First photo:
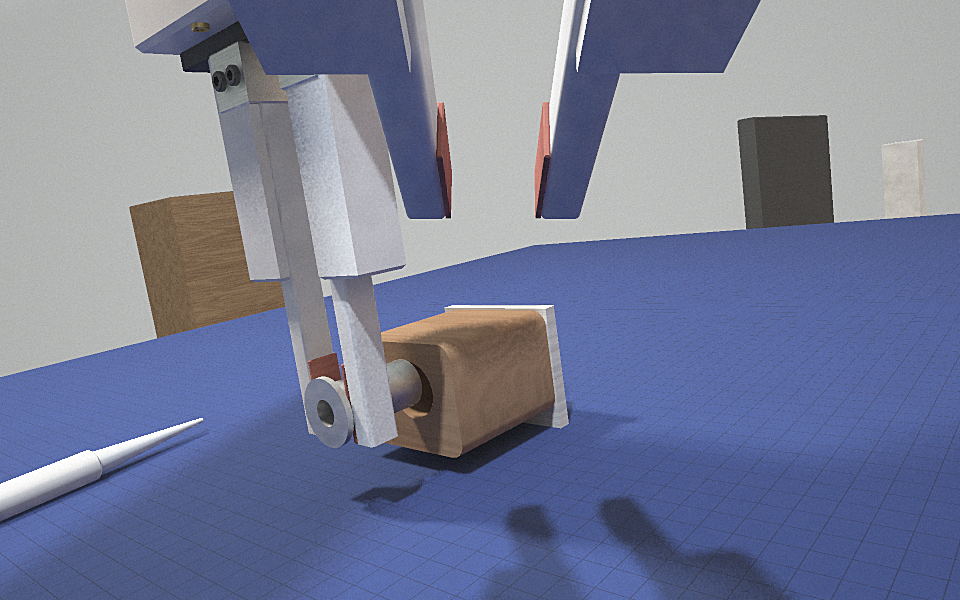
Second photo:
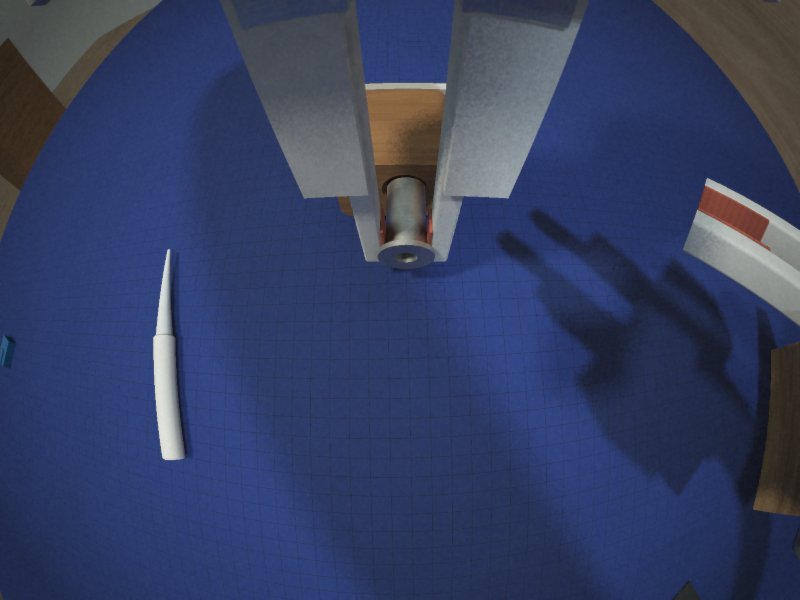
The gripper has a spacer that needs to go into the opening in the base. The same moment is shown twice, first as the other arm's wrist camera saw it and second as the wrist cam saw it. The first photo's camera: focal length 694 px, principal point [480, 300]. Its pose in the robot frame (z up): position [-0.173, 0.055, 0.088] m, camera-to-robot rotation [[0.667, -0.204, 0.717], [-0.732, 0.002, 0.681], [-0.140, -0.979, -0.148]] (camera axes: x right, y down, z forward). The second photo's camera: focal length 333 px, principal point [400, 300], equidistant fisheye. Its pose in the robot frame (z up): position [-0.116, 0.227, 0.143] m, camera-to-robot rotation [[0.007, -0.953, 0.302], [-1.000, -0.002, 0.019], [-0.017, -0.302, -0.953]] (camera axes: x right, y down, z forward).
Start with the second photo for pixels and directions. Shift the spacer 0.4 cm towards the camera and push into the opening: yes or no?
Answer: No. That move goes the wrong way. Move the spacer 0.4 cm away from the camera. Then push it straight in.
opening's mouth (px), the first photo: [412, 390]
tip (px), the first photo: [405, 382]
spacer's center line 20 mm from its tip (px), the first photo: [356, 401]
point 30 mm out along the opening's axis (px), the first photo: [338, 420]
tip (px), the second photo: [406, 189]
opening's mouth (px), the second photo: [405, 189]
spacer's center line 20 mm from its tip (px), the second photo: [406, 230]
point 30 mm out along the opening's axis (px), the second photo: [405, 252]
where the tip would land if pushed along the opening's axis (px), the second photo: [406, 184]
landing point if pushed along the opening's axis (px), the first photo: [411, 380]
